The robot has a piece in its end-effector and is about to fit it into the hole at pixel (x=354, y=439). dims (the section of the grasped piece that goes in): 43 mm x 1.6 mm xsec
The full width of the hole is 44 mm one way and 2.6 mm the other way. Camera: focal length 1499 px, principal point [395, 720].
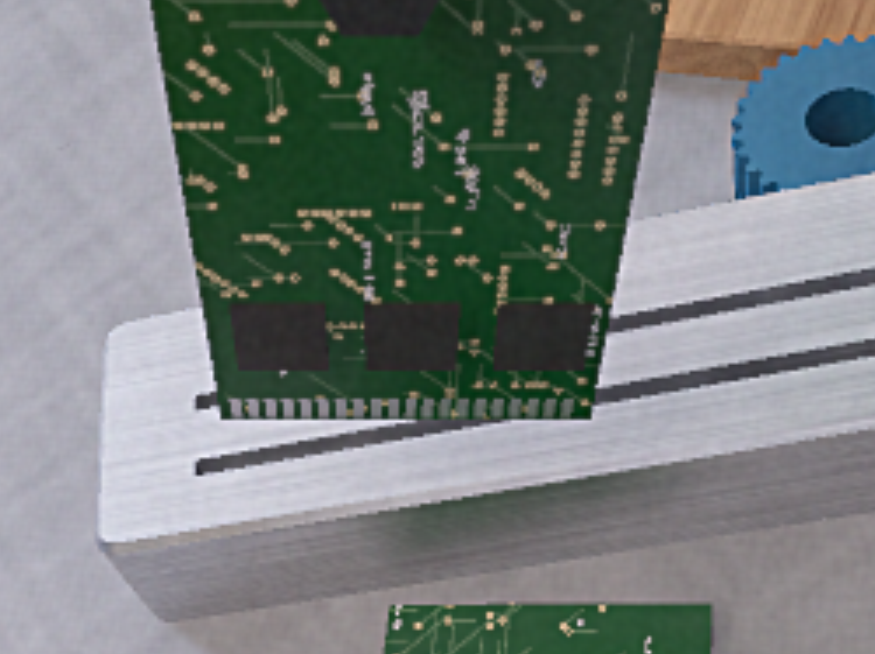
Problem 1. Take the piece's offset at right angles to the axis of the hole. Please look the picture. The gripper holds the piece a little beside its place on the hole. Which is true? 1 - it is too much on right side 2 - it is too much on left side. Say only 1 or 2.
1
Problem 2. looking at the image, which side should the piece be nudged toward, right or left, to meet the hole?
left
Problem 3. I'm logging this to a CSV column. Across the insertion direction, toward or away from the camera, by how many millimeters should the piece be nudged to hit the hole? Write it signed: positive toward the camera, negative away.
-12
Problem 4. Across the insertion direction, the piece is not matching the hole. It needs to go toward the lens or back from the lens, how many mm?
Back from the lens, 12 mm.
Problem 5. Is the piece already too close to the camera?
Yes
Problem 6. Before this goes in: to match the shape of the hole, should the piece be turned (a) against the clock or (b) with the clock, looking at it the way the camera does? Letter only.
a
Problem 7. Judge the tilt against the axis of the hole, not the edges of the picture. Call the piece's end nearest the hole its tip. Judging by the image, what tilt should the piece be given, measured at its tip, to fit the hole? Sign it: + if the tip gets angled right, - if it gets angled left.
13°
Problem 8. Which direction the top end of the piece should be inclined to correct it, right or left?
It should be inclined to the left.
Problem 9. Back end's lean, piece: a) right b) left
a
